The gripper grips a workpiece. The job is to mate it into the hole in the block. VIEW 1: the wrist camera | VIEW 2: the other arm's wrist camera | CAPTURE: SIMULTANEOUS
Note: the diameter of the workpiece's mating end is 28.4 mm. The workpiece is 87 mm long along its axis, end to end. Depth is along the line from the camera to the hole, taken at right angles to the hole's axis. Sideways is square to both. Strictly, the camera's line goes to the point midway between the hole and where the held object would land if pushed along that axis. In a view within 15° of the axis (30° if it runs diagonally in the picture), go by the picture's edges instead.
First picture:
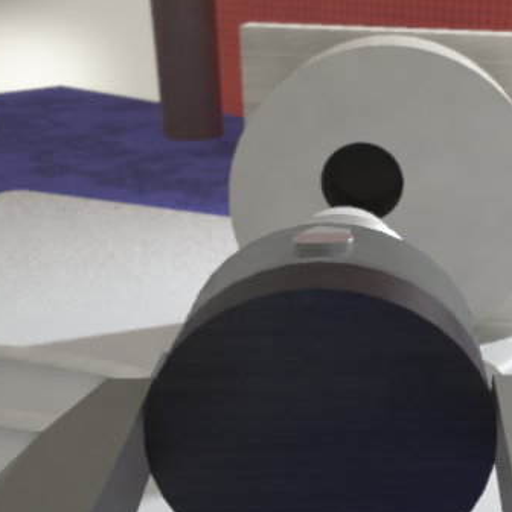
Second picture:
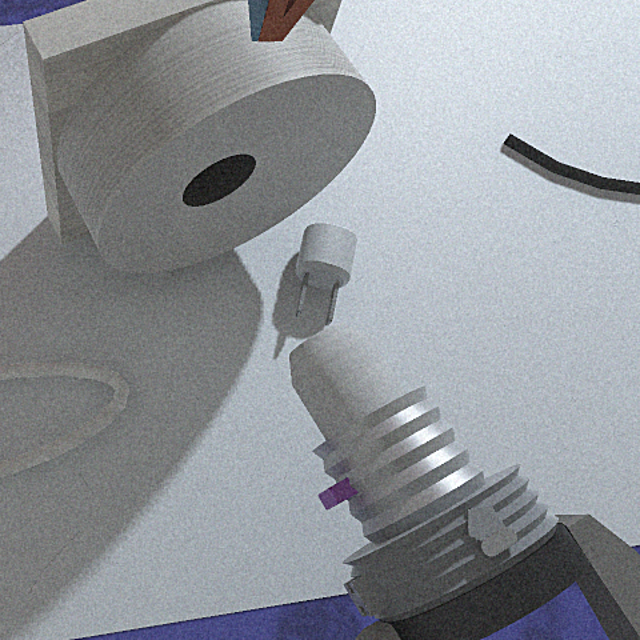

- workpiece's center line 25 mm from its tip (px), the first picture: (341, 285)
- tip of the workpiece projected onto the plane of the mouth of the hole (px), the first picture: (362, 182)

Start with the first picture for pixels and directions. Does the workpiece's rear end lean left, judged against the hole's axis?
no

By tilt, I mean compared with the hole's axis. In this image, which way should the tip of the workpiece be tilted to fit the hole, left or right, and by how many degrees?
Right, 3 degrees
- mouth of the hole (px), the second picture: (219, 181)
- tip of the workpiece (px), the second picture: (316, 339)
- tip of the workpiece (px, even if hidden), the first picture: (346, 246)
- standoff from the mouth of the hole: 65 mm
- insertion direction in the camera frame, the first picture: [0.00, -0.36, 0.93]
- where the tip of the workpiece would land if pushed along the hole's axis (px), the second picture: (219, 180)

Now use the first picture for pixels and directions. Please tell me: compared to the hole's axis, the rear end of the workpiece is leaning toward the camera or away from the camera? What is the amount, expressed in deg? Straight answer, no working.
away, 1 degree

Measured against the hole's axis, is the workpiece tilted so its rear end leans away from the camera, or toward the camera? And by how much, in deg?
away, 1 degree
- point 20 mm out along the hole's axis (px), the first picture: (358, 199)
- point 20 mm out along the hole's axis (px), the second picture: (246, 226)
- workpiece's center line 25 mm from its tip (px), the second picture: (361, 409)
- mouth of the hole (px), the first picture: (362, 183)

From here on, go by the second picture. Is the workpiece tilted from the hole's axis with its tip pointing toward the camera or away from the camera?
toward
